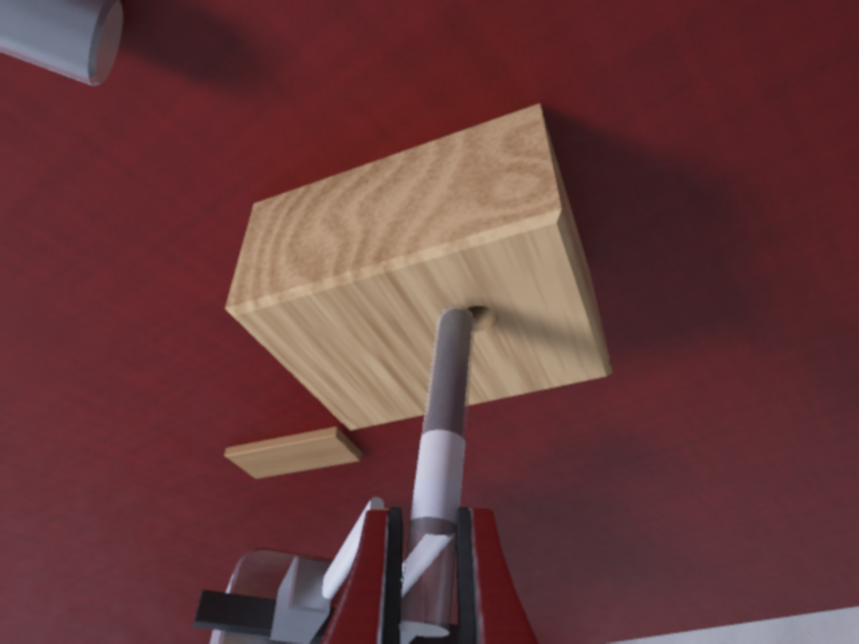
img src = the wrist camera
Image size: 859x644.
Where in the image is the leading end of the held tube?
[457, 309]

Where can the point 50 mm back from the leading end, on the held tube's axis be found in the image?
[432, 538]

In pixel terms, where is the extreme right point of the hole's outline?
[498, 318]

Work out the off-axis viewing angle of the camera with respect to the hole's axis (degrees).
51°

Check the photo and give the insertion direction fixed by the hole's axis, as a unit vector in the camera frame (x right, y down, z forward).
[0.00, -0.77, 0.63]

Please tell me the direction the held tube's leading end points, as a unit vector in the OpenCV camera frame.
[0.11, -0.77, 0.63]

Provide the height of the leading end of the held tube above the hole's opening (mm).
1.3 mm

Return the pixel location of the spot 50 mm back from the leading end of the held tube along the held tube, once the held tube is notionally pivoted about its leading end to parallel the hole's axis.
[466, 540]

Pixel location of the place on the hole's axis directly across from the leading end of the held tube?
[477, 323]

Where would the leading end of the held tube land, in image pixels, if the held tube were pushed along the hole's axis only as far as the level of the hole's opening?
[457, 304]

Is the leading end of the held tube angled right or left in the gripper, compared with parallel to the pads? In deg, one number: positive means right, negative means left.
+6

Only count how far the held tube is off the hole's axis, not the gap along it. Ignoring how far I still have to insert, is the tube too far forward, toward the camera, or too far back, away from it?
It's too far forward.

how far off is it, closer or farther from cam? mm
closer, 5.3 mm

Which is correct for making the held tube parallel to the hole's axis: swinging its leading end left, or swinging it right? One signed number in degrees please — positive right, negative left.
-6

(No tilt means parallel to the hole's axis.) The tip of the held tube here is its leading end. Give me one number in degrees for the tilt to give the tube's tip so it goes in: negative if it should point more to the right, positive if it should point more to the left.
+6°

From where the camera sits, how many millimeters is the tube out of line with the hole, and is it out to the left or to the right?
4.2 mm, to the left
